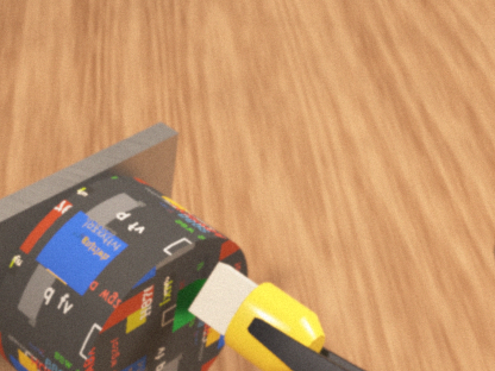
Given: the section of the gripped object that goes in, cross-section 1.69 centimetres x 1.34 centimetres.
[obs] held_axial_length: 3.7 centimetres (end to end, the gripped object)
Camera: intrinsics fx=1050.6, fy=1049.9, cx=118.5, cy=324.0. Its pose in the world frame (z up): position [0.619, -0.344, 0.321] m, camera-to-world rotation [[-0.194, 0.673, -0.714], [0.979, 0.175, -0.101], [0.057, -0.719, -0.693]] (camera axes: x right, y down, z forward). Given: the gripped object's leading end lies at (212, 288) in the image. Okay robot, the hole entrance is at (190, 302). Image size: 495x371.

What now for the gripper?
Tilt the gripped object's rear end 4° closer to the camera, pivoting on its tip. Twist it 40° counterclockwise, as seen from its rear end. Move the gripped object 7 mm down in the image and 9 mm farther from the camera. Then push it straight in.

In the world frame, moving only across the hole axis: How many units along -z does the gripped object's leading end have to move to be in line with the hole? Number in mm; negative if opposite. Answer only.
+12

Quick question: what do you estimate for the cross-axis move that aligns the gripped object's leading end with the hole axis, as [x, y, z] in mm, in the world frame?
[-0.6, 0.4, -11.8]

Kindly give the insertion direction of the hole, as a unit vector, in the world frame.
[-0.58, -0.81, 0.00]
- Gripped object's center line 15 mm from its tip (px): (250, 315)
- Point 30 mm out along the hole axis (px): (262, 355)
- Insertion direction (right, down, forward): [-0.68, -0.54, 0.50]
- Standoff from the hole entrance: 8 mm
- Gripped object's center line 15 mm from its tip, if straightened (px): (249, 315)
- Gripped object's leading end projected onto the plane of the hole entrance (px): (193, 275)
